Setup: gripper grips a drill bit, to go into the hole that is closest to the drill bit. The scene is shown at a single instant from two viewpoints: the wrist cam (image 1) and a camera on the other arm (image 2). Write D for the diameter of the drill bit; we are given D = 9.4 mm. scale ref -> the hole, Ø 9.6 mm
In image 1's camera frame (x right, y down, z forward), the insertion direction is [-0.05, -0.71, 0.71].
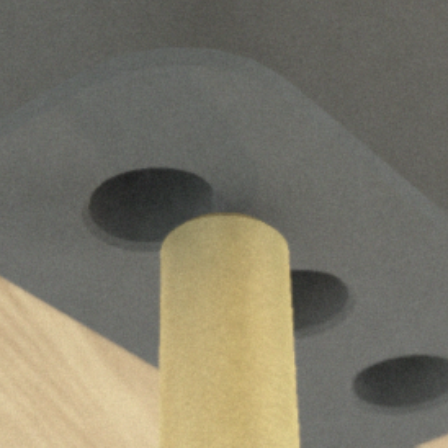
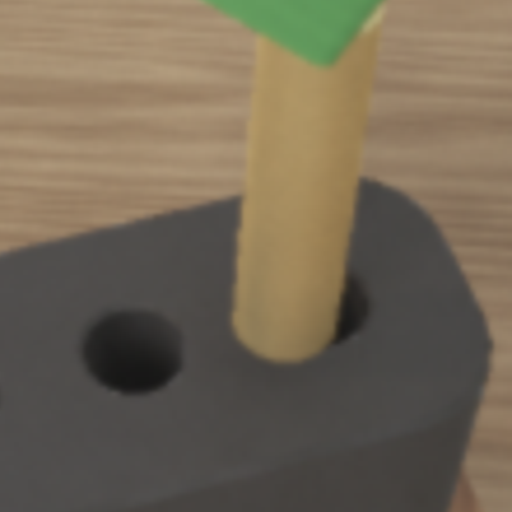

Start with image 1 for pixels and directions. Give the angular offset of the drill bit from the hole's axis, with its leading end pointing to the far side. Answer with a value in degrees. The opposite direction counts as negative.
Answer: -1

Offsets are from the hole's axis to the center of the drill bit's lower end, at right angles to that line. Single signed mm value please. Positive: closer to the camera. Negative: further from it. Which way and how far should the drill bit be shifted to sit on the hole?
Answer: 2.1

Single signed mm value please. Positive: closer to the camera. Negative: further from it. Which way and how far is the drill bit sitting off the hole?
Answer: -2.1

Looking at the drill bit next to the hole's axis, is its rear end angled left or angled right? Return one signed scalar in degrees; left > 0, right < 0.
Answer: 4

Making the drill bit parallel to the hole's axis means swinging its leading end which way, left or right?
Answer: Left
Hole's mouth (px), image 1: (152, 211)
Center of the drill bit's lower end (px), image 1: (224, 241)
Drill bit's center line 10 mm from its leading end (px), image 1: (226, 363)
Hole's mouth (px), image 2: (317, 301)
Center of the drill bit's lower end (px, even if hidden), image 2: (283, 327)
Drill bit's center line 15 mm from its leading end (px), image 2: (296, 216)
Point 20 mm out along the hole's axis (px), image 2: (336, 164)
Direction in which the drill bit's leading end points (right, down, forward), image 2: [-0.01, 0.63, 0.77]
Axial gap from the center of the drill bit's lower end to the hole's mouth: 1.8 mm
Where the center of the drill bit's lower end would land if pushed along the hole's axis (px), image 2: (282, 338)
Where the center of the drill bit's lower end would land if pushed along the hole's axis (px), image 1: (222, 221)

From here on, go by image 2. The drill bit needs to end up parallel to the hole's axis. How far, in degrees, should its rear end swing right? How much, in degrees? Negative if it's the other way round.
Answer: 0
